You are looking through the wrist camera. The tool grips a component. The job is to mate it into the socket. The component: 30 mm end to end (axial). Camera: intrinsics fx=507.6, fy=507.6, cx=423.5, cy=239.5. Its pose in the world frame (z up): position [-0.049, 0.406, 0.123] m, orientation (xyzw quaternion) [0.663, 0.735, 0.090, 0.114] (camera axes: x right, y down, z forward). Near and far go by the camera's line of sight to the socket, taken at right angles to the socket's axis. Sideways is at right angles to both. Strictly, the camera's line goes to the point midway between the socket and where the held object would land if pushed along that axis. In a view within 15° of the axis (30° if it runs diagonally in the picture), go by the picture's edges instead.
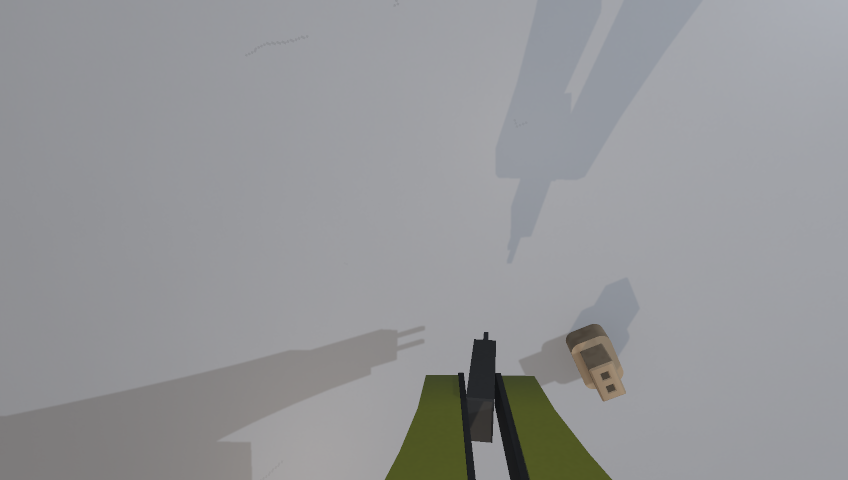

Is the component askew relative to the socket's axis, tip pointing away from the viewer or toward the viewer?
away

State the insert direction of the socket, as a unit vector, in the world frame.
[0.00, 0.00, -1.00]

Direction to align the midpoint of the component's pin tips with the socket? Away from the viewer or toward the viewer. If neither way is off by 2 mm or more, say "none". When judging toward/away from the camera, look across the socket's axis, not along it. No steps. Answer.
away

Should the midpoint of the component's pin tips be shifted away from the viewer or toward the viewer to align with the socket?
away

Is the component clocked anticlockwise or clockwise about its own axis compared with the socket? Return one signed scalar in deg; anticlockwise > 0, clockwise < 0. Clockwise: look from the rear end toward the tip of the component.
-25

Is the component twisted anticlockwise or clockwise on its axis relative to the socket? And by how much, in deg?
25° clockwise

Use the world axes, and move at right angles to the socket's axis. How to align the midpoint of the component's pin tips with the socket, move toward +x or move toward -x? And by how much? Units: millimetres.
6.9 mm +x

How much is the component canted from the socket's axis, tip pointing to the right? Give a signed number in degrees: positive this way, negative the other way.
+5

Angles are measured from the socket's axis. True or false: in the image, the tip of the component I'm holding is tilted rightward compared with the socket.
True

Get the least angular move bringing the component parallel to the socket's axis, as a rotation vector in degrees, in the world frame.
[-6, 2, 0]

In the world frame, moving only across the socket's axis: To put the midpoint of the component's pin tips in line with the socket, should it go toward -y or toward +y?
+y

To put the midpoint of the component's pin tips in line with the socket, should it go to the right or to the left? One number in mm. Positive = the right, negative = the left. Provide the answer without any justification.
+22.2

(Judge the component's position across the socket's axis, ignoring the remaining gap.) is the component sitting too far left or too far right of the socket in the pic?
too far left
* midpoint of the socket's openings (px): x=608, y=382
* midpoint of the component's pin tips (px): x=486, y=341
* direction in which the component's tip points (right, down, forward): [0.15, -0.24, 0.96]
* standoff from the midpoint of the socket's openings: 0.3 mm
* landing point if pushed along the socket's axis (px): x=485, y=340
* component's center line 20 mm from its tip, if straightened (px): x=493, y=393
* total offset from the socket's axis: 29.2 mm
